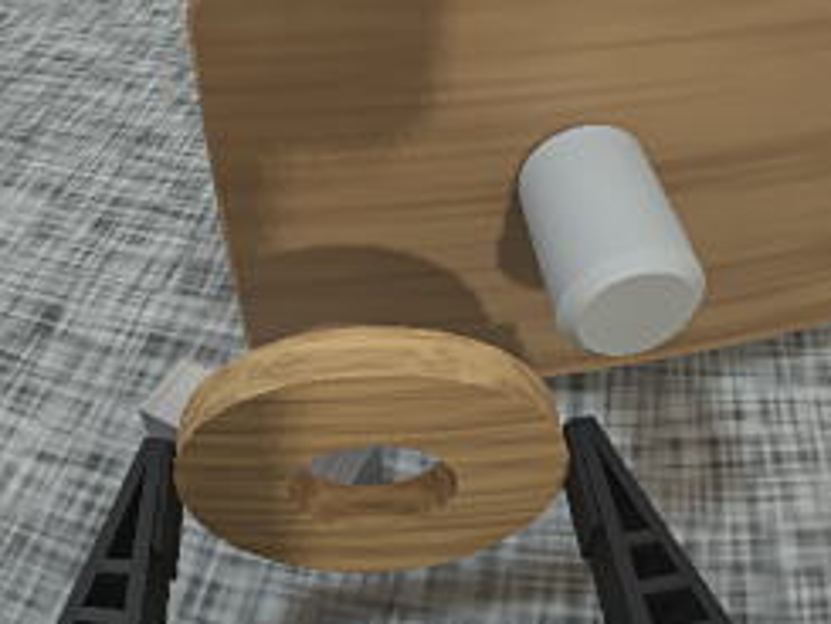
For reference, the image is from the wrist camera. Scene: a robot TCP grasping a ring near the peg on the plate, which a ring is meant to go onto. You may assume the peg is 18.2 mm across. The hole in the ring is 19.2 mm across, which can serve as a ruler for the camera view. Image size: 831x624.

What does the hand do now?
Shift the ring 34 mm right and 10 mm towards the camera. Then push it straight on.
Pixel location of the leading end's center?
(369, 445)
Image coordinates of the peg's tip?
(636, 315)
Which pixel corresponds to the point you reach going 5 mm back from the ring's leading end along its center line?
(372, 478)
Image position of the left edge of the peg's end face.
(576, 330)
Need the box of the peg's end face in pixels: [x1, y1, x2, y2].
[576, 272, 694, 355]
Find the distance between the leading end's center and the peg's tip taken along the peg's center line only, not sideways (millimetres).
4 mm
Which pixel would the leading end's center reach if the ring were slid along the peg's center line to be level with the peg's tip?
(368, 421)
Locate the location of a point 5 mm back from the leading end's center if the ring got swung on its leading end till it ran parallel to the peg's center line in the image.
(372, 478)
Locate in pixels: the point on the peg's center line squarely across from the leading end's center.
(645, 338)
